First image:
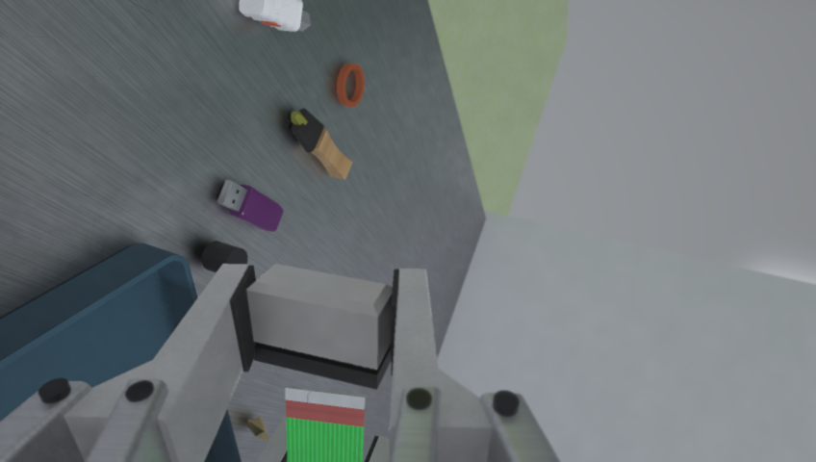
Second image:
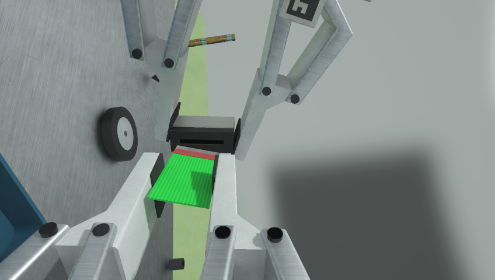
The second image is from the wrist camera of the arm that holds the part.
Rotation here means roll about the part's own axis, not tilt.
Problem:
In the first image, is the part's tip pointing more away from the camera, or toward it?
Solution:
toward

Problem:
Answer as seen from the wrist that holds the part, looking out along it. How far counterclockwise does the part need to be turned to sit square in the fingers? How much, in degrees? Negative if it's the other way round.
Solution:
10
